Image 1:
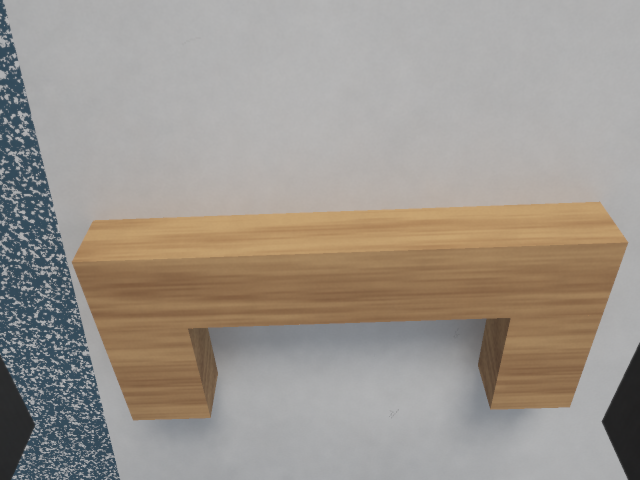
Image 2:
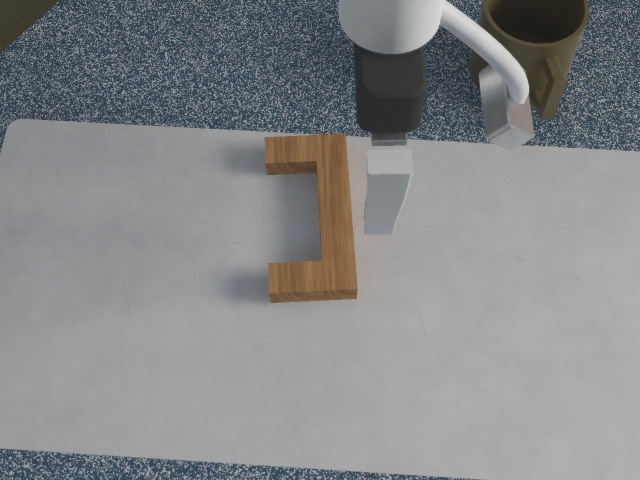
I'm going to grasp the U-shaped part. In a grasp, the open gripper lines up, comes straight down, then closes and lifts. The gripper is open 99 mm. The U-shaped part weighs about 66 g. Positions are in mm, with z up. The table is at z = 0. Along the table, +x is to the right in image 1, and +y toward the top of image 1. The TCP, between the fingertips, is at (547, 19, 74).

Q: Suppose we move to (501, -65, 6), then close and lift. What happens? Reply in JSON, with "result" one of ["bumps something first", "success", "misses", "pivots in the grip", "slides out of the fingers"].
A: {"result": "success"}

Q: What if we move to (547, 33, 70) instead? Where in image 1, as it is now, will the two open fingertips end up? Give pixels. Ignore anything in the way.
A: (0, 301) and (635, 298)

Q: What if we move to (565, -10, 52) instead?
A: (178, 384) and (618, 381)

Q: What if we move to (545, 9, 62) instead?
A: (50, 362) and (567, 359)
